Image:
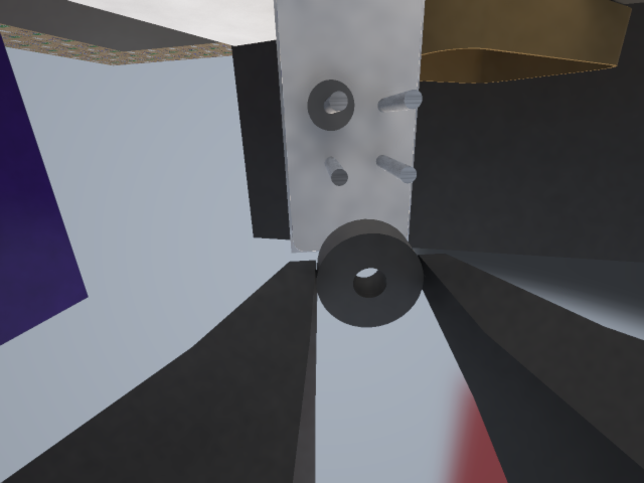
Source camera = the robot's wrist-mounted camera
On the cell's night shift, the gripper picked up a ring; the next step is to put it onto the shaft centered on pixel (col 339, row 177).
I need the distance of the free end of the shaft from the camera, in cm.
15.7 cm
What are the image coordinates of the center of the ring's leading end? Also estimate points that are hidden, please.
[364, 263]
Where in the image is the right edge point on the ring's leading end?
[411, 263]
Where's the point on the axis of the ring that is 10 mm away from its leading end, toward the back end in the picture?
[369, 281]
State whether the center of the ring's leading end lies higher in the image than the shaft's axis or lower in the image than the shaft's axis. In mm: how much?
Lower, 12.9 mm
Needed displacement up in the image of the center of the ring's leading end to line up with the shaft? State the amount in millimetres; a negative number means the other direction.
12.9
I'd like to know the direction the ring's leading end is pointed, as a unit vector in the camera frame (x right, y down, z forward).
[-0.01, -0.38, 0.92]
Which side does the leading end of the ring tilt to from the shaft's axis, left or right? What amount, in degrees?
Right, 3°
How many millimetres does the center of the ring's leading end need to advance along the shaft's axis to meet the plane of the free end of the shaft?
Hard to tell from nearly end-on: about 65 to 82 mm. A side view would help.
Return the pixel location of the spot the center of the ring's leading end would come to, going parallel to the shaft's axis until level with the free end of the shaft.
[339, 203]
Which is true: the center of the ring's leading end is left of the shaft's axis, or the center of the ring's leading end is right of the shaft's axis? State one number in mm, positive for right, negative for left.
0.3
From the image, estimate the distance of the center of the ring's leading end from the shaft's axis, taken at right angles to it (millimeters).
12.9 mm
